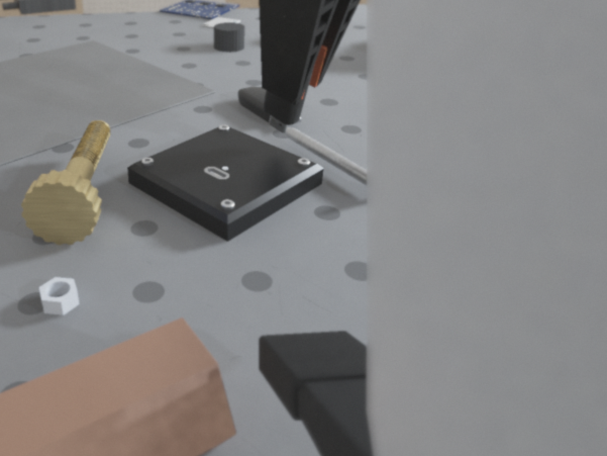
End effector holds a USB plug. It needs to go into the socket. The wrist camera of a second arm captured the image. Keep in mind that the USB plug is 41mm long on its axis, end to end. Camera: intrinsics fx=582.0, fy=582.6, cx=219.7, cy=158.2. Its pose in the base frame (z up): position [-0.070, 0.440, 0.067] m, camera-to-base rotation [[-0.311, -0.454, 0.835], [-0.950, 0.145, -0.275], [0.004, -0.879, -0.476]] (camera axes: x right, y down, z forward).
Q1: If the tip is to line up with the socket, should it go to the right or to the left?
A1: Left
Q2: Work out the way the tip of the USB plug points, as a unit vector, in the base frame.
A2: [0.27, 0.03, -0.96]
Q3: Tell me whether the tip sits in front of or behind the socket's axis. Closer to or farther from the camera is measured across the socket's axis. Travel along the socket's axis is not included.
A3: Behind
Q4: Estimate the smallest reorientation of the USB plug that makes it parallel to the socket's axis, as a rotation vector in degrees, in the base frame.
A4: [-2, 16, 0]
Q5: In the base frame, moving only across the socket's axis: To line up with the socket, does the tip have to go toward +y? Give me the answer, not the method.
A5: Yes
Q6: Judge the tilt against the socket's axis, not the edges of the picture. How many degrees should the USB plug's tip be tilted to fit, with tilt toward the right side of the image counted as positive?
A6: 7.4°
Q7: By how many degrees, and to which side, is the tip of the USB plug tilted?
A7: 7.4° to the left
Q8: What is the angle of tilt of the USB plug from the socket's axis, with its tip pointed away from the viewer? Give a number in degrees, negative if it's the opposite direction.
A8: 14.0
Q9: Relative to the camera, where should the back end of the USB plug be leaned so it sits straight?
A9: Away from the camera
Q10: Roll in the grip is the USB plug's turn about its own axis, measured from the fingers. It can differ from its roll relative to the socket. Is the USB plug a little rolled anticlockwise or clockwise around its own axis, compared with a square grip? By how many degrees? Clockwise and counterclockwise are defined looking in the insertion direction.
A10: Clockwise, 7.2 deg
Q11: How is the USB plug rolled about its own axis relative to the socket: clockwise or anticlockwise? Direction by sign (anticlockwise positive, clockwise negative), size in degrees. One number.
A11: 2.4
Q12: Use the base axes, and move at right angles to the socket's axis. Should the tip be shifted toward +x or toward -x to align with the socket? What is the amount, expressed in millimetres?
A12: -x, 15.0 mm
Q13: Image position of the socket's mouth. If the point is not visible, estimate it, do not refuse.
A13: (216, 172)
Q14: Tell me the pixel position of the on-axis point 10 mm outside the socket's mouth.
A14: (216, 148)
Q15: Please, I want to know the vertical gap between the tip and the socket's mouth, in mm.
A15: 7.3 mm
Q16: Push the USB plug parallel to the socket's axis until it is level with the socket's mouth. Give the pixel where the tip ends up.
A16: (276, 144)
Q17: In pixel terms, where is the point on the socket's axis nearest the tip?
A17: (216, 155)
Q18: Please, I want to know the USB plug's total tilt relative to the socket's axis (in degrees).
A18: 15.8 deg
